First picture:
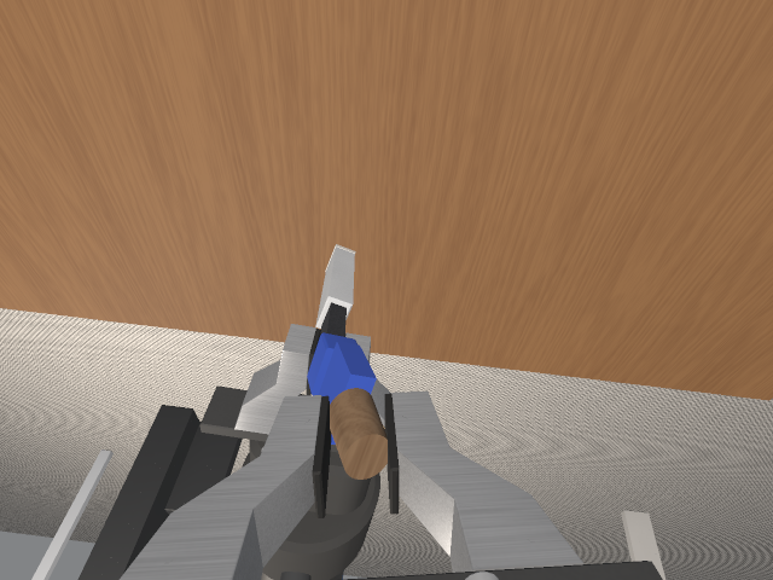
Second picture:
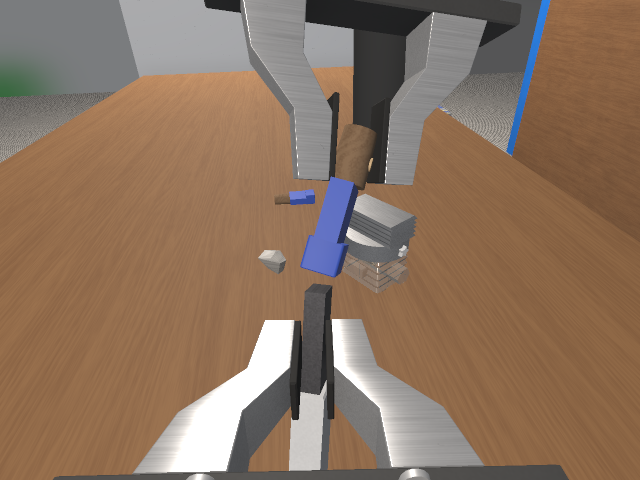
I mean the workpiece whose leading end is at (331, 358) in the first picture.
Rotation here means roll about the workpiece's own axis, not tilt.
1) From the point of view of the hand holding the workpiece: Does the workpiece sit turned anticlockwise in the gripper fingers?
No

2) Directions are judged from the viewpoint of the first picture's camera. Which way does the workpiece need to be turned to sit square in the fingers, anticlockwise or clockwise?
Anticlockwise

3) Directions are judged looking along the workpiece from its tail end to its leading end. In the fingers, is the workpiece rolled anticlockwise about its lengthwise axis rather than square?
No
